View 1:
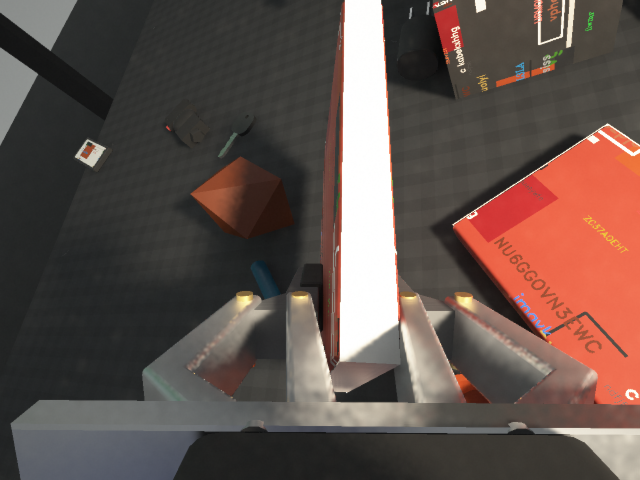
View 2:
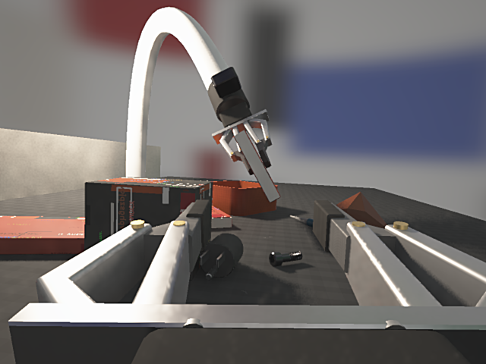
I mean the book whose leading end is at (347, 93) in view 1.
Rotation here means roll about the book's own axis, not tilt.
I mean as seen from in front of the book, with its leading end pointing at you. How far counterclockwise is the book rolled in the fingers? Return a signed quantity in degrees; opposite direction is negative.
+4
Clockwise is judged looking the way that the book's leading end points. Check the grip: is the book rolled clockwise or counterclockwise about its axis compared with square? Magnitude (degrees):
Clockwise, 4°
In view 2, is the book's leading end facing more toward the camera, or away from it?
Toward
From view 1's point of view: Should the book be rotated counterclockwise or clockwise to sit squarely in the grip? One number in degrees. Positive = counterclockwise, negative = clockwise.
+4
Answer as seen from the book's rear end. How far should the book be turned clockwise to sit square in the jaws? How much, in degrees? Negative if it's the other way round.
-4
